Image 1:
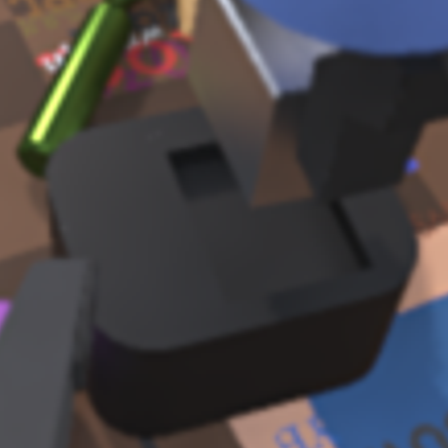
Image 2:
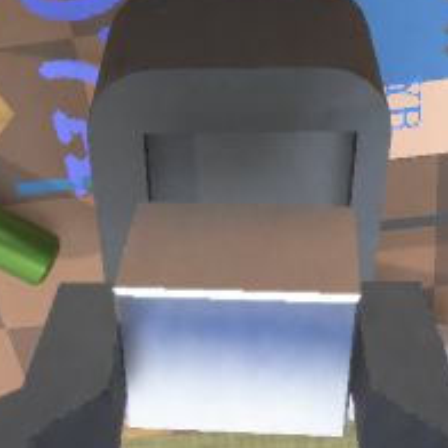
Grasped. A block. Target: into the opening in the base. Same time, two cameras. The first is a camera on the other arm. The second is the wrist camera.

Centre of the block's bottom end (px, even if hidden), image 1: x=284, y=127
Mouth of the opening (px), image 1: x=267, y=207
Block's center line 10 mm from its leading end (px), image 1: x=295, y=84
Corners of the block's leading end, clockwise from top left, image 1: x=189, y=76, x=312, y=60, x=384, y=182, x=252, y=206
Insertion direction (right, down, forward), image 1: [-0.07, 0.59, 0.80]
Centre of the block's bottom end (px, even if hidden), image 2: x=244, y=272
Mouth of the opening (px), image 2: x=249, y=205
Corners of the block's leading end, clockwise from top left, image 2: x=142, y=203, x=349, y=208, x=337, y=335, x=151, y=329
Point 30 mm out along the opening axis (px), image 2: x=251, y=313
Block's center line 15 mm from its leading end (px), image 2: x=239, y=328
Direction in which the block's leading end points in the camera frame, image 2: [0.09, -0.64, 0.76]
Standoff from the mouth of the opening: 20.9 mm
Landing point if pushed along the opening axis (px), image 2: x=244, y=200
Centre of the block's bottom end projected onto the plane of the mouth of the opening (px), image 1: x=270, y=202
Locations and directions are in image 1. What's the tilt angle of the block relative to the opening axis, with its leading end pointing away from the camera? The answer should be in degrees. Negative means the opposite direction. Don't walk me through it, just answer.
-4.8
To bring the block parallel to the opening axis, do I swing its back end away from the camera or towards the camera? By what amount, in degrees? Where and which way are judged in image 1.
4.8 degrees towards
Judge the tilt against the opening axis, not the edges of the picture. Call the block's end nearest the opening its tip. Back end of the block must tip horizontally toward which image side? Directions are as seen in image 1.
Left
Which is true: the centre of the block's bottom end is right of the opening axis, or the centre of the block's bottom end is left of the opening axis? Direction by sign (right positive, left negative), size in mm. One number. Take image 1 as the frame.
0.4
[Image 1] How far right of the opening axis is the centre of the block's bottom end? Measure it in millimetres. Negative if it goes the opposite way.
0.4
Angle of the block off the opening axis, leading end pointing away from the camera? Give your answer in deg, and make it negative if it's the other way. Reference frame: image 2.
4.1
